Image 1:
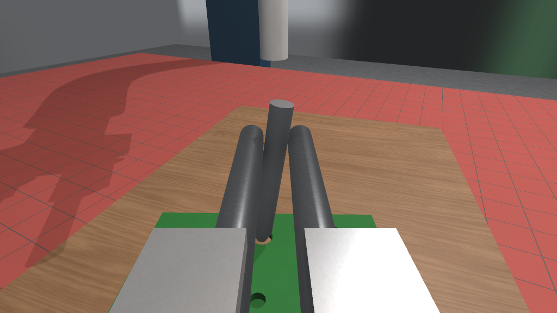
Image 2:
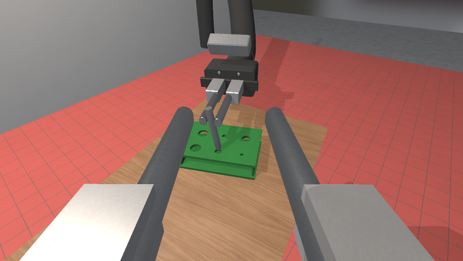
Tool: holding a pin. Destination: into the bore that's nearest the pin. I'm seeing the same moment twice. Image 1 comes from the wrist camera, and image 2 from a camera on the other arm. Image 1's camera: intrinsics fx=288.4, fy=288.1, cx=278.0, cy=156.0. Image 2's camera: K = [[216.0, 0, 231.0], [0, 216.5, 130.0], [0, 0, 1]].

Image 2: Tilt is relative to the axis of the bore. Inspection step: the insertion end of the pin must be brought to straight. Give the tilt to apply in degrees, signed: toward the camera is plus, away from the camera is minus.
-2.7°
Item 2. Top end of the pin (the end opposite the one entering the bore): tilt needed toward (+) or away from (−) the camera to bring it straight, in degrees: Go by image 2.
2.7°
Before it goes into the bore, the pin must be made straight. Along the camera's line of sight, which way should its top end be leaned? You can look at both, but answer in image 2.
Toward the camera
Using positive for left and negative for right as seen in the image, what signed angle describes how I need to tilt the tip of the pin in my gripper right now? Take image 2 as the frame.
7.1°
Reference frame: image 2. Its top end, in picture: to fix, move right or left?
right
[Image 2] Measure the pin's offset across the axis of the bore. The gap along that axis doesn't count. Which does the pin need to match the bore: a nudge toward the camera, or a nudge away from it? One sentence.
It needs a nudge toward the camera.
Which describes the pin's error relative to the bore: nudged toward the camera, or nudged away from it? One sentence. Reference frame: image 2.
It's nudged away from the camera.
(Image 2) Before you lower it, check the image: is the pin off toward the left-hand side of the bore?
No
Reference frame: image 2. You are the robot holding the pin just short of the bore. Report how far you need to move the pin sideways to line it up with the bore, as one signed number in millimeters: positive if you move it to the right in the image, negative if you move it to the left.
-1.1 mm
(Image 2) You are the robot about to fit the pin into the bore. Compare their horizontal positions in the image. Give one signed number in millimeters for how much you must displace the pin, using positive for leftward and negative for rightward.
+1.1 mm
